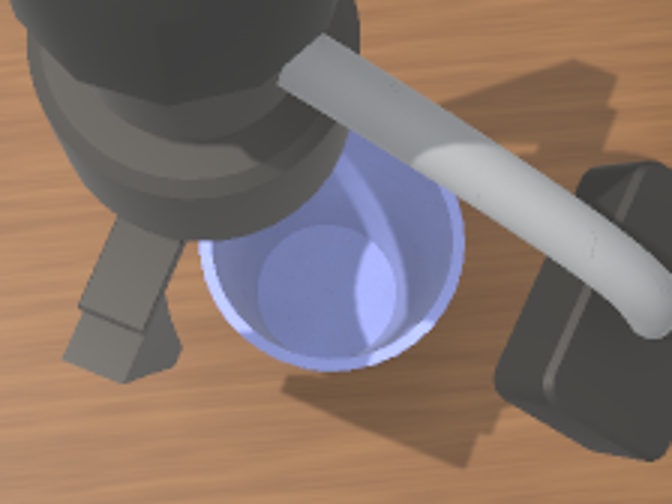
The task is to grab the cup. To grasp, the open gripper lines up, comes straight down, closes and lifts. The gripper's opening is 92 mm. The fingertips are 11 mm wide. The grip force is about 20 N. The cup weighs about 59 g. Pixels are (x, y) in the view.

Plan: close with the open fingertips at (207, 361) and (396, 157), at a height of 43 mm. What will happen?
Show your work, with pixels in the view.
Way in: clear.
The fingers overlap it by 35 mm from their tips.
Width at the pads: 78 mm
Once gripped, the pads press on it about 10° from head-on.
Weight: about 59 g
Center of mass: (328, 271), 8 mm horizontally from the middle of where it's gripped
The pads can hold that.
Answer: It's held firmly, and lifts cleanly.
